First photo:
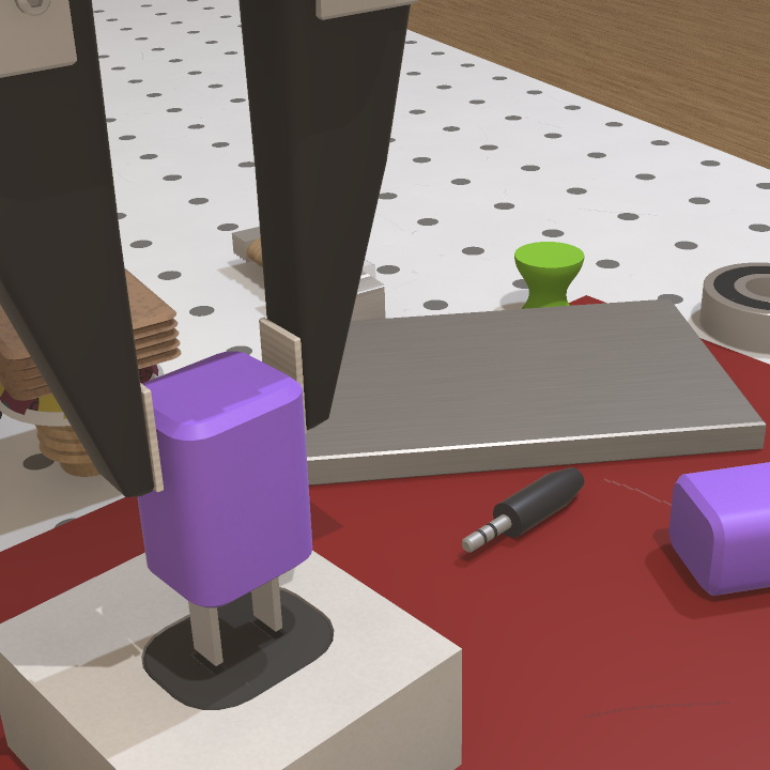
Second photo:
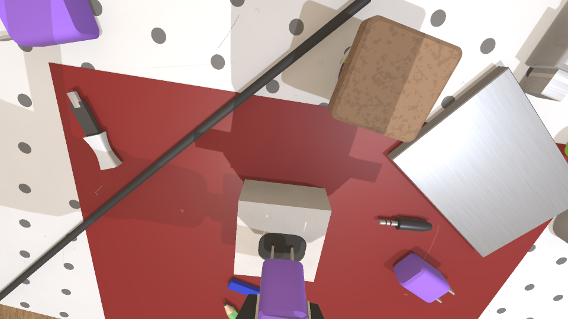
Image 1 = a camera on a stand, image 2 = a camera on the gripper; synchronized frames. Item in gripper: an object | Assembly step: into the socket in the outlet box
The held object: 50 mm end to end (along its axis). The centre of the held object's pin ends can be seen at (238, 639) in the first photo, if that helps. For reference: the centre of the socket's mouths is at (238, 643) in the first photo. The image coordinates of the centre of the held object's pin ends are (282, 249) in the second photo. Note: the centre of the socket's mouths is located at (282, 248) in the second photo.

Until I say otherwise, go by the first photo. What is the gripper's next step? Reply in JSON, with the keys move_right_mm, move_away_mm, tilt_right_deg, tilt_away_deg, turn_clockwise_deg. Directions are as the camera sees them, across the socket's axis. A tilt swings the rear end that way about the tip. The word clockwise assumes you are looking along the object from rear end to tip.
{"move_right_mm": -0.1, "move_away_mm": 0.1, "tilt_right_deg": 0, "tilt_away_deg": 0, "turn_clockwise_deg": 0}
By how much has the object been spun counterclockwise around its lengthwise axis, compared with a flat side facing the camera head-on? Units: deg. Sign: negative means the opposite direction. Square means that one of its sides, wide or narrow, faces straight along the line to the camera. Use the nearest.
33
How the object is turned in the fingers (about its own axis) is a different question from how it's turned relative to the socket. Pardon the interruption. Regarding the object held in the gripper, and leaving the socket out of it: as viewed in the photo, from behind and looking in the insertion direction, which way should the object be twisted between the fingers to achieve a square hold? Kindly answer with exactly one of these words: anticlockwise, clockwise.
clockwise
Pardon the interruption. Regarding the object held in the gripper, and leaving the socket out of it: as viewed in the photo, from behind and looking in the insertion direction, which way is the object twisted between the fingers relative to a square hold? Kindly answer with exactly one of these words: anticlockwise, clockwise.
anticlockwise
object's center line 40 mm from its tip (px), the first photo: (218, 440)
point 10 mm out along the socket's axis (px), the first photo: (233, 597)
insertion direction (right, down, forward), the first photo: [0.03, 0.88, 0.47]
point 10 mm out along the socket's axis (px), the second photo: (281, 260)
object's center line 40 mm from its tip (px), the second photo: (281, 307)
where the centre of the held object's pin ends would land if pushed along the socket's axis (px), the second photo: (282, 248)
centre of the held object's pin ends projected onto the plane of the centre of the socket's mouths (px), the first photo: (239, 643)
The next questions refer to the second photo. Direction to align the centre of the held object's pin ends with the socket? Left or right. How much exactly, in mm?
0 mm
